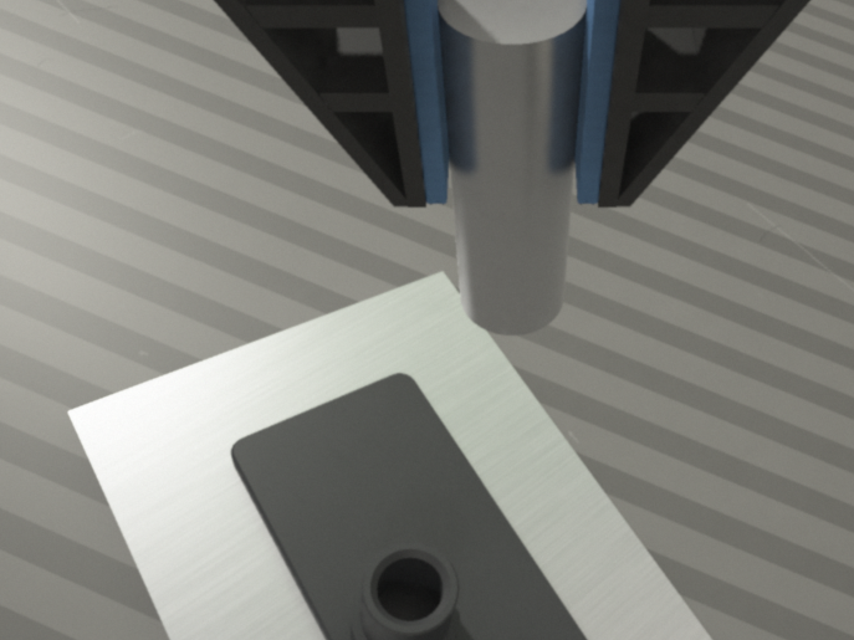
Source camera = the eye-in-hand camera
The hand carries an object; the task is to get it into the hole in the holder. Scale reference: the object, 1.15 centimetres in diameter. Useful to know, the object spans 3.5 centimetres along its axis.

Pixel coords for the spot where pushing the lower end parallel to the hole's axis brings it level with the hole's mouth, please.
(438, 584)

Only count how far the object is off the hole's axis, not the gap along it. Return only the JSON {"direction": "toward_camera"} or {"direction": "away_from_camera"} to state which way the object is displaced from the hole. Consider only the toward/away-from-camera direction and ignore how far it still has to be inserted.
{"direction": "away_from_camera"}

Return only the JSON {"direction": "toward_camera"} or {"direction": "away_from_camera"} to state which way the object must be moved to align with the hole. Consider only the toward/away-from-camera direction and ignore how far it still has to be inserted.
{"direction": "toward_camera"}

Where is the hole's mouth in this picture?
(410, 586)

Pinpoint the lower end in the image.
(512, 294)

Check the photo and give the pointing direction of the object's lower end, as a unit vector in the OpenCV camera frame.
[0.00, 0.55, 0.83]

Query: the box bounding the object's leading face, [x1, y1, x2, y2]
[460, 256, 563, 335]

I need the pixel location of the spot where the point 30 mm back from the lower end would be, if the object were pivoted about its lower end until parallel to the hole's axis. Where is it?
(571, 58)

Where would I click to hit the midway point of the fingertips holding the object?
(512, 173)

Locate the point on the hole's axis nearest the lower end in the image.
(462, 294)

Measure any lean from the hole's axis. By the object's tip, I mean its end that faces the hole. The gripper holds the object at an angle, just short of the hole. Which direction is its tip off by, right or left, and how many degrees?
Right, 9 degrees

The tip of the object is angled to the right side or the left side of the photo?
It is angled to the right side.

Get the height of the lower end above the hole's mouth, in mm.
90.0 mm
